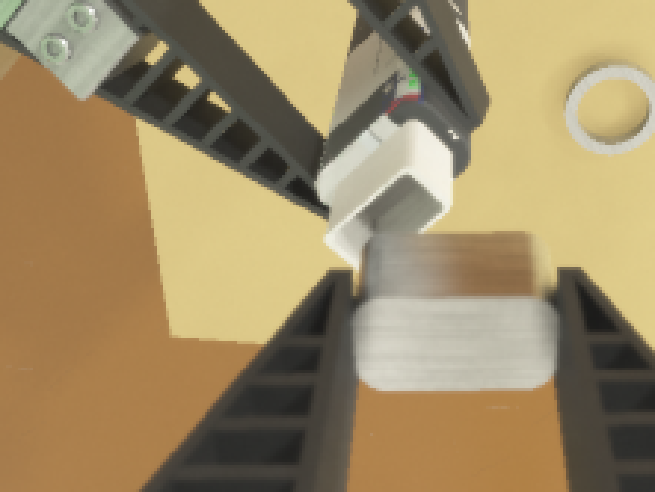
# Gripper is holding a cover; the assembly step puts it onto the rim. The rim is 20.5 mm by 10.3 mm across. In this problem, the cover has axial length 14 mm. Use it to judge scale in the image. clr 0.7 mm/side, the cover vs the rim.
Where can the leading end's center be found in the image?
x=455, y=277

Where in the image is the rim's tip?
x=387, y=223

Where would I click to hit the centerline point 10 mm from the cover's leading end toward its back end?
x=455, y=324

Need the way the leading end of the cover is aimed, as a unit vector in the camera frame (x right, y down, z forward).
[-0.02, -0.65, 0.76]

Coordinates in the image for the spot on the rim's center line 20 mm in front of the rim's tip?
x=378, y=295

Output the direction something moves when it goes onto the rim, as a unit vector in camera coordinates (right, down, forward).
[-0.01, -0.62, 0.78]

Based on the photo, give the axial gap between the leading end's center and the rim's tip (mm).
25 mm

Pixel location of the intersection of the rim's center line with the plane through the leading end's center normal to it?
x=376, y=316

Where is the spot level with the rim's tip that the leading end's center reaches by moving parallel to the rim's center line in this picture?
x=456, y=186

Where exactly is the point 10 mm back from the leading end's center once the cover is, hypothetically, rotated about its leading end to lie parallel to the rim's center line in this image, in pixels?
x=455, y=322

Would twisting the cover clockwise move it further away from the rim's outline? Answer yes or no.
Yes

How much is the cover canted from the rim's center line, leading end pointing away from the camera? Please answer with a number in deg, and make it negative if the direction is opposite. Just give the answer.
-2

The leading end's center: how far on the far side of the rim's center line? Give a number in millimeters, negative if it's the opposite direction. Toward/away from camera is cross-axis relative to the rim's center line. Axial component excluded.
-8

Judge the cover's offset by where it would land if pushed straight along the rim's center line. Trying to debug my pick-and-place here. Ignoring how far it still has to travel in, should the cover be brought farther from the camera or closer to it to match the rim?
Farther

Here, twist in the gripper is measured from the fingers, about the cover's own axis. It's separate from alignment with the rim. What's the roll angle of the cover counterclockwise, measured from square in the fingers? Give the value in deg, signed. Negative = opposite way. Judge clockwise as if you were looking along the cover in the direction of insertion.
0

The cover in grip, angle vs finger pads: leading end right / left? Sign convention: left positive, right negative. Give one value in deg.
0

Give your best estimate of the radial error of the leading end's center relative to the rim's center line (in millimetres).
13 mm
